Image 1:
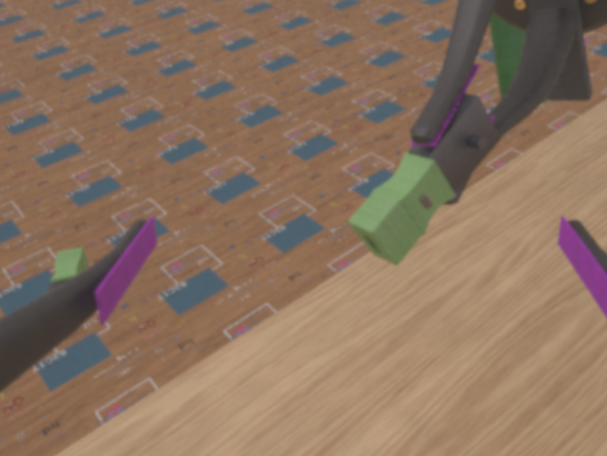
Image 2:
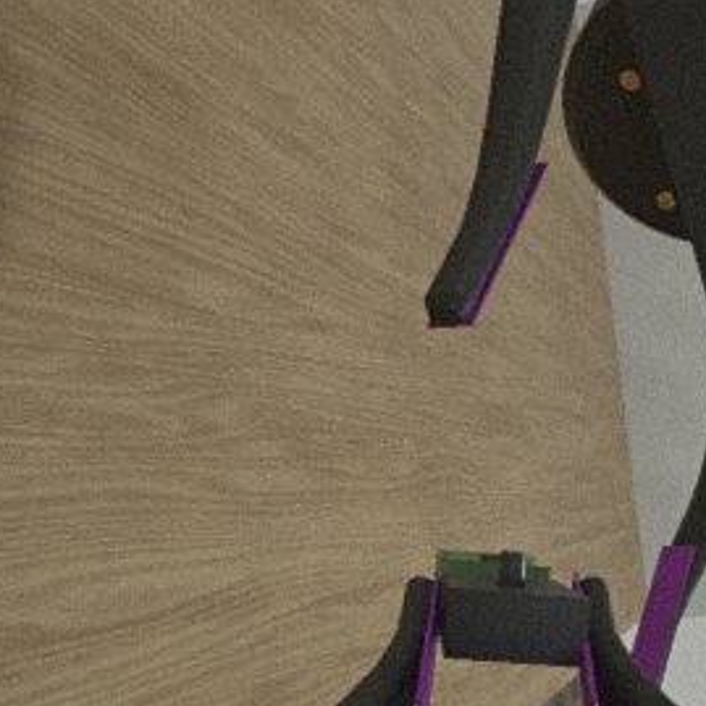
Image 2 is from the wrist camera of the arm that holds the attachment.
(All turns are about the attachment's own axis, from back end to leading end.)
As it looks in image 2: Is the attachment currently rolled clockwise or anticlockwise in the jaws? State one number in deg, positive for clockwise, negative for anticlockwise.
5.3
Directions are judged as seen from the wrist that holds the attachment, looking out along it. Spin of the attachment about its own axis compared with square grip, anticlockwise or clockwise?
Clockwise
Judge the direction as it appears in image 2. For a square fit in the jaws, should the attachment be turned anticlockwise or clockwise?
Anticlockwise
